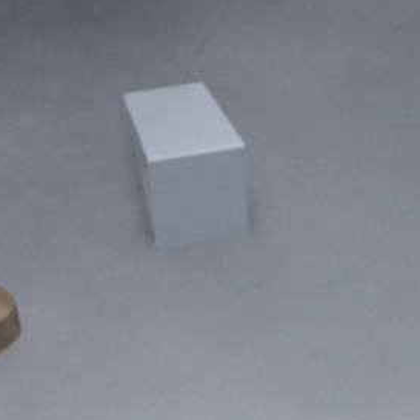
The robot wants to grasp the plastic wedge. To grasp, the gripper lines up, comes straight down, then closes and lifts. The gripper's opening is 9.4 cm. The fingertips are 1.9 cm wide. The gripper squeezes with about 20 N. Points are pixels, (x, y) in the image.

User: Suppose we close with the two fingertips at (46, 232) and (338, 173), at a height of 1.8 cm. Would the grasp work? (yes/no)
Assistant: yes
